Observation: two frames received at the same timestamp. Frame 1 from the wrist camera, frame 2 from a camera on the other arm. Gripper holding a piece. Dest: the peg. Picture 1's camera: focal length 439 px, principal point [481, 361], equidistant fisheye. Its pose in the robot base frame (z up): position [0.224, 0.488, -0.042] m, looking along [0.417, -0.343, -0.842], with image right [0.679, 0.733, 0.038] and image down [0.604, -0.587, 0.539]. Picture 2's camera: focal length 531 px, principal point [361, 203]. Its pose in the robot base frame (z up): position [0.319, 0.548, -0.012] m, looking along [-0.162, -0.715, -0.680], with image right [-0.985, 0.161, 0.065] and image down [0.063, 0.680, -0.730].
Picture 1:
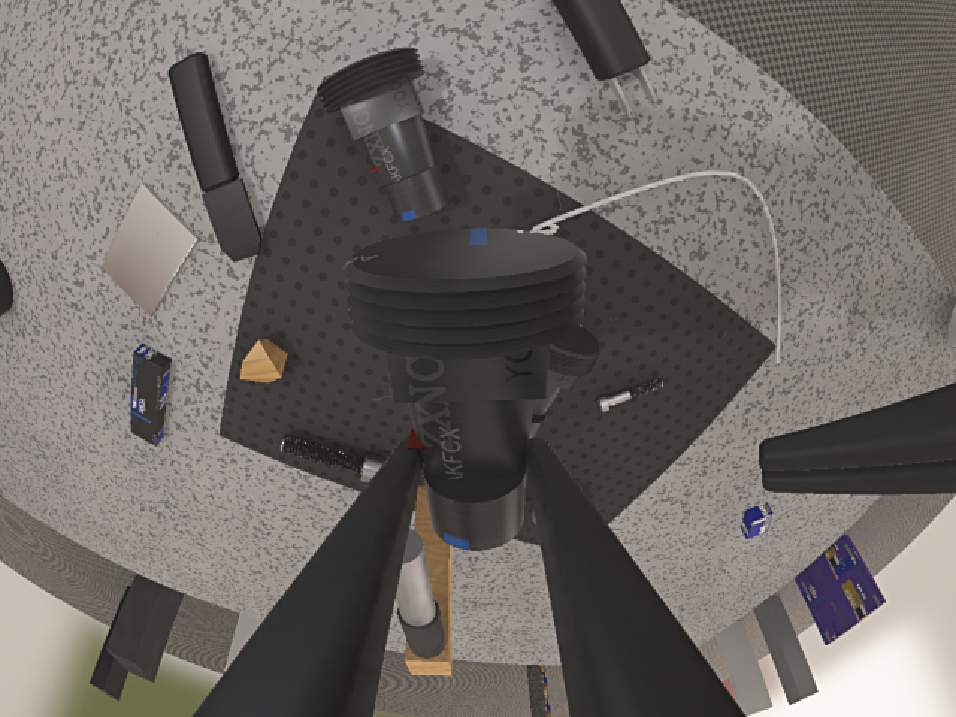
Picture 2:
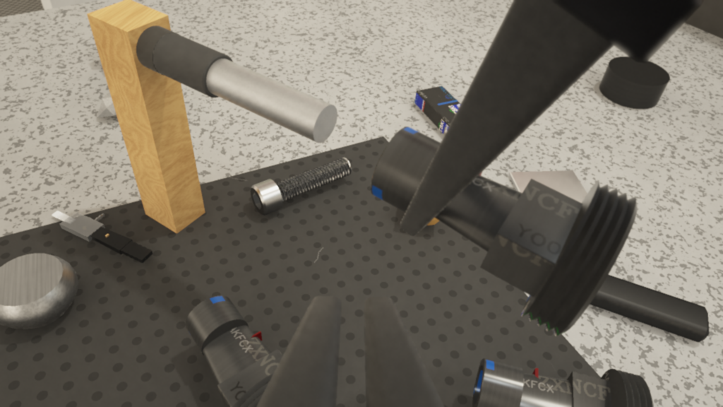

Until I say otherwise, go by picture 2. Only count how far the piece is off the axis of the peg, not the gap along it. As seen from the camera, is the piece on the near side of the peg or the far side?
near
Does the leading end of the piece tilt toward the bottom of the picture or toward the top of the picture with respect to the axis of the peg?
up
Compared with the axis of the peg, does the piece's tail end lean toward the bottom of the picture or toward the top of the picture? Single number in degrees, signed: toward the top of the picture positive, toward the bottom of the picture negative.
-3
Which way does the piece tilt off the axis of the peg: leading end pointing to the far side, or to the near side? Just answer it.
near side
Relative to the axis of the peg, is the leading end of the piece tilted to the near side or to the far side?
near side
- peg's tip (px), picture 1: [400, 545]
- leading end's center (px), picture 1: [477, 515]
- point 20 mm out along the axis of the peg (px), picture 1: [392, 508]
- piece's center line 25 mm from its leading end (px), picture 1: [472, 430]
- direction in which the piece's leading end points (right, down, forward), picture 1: [0.03, 0.89, 0.46]
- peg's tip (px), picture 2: [325, 124]
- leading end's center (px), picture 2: [390, 160]
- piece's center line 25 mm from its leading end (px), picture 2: [468, 201]
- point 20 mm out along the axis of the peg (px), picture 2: [371, 144]
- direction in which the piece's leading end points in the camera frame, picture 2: [-0.84, -0.47, 0.28]
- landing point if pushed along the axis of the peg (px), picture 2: [279, 110]
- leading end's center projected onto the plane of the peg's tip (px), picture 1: [478, 594]
